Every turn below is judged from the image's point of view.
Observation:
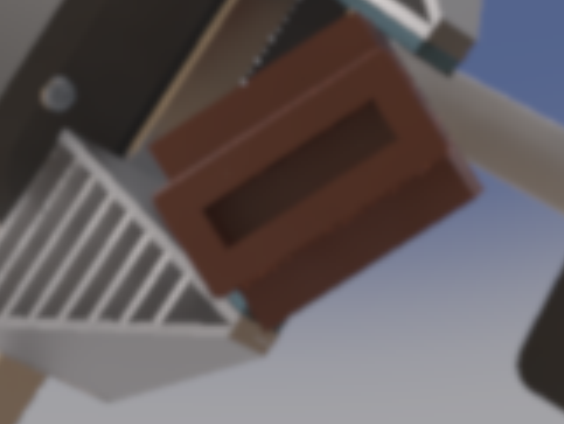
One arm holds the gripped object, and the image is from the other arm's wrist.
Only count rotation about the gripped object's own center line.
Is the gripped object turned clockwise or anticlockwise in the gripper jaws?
clockwise
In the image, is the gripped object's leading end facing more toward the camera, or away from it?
toward
